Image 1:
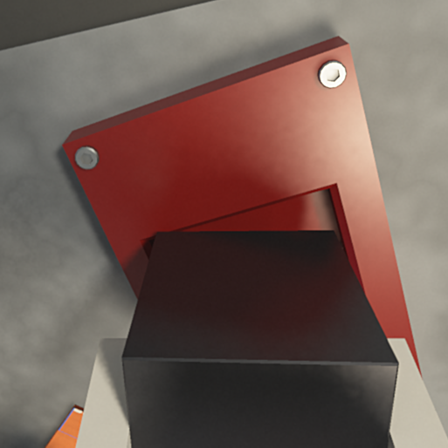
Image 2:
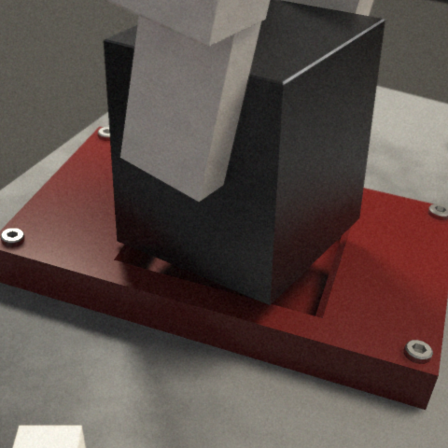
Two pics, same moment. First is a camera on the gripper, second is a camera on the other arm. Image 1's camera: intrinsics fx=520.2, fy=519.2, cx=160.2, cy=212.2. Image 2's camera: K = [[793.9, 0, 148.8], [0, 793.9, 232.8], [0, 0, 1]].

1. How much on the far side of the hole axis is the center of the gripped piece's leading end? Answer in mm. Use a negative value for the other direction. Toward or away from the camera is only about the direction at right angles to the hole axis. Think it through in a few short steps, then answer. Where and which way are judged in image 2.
Image 2: leading end at [239, 230], hole at [243, 230]
Image 1: leading end at [243, 305], hole at [262, 292]
Let g be the gap along the axis, d the offset away from image 2's camera, and s the offset to the right in image 2
s ≈ -1.1 mm
In image 2 it looks -0.3 mm out along the axis: 0.82 g + 0.57 d = -0.3
In image 1 it looks -6.1 mm across the axis (right is positive): 0.94 d + 0.35 s = -6.1
Solving: g = 3.9 mm, d = -6.1 mm
Answer: -6.1
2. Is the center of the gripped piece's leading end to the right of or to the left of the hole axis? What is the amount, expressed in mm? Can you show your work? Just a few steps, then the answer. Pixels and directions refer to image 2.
Leading end at [239, 230], hole at [243, 230]
Gap along the axis ≈ 3.9 mm
Pushed straight in, it lands at [238, 241]
Its miss has a component of 3.7 px left
Scale that way ≈ 3.45 px/mm
Offset = 3.7 / 3.45 = 1.1 mm
Answer: Left, 1.1 mm
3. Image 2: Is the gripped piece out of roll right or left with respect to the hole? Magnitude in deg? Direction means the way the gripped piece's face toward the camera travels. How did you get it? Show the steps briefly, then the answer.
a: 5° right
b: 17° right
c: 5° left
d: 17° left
Across its leading end, its midline runs from [170, 205] to [318, 259]
Matched to the hole, that would run from [158, 216] to [327, 245]
So it's rolled about 17° left
Answer: d
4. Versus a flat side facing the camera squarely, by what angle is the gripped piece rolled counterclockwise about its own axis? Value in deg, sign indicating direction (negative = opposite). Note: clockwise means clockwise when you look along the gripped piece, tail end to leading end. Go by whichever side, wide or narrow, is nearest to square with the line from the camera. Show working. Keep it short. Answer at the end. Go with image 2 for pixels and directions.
Across its leading end, its midline runs from [170, 205] to [318, 259]
Square to the camera, that would run from [153, 228] to [328, 233]
So it's rolled about 32° clockwise
Answer: -32
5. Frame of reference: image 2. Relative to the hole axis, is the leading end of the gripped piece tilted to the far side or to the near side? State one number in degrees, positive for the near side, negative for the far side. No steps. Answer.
2
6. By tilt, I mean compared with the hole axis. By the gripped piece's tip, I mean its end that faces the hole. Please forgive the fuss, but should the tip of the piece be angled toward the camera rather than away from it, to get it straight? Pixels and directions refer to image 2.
No
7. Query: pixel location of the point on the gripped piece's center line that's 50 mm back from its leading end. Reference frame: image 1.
[252, 429]
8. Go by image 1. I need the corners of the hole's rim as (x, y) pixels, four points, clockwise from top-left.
[148, 243], [331, 191], [370, 338], [206, 373]
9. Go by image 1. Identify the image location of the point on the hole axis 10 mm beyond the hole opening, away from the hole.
[264, 312]
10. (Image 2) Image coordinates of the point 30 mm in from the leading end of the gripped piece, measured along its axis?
[242, 135]
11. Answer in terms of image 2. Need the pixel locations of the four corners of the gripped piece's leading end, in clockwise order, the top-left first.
[116, 242], [216, 172], [359, 219], [269, 306]
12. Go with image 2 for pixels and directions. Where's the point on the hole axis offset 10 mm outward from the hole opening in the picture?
[247, 202]
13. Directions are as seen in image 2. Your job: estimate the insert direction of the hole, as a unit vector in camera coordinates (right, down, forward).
[-0.05, 0.81, 0.59]
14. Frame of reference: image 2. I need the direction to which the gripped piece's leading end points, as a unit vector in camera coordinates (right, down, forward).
[0.03, 0.84, 0.54]
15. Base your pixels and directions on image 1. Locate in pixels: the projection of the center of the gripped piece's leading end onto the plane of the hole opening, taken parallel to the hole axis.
[242, 297]
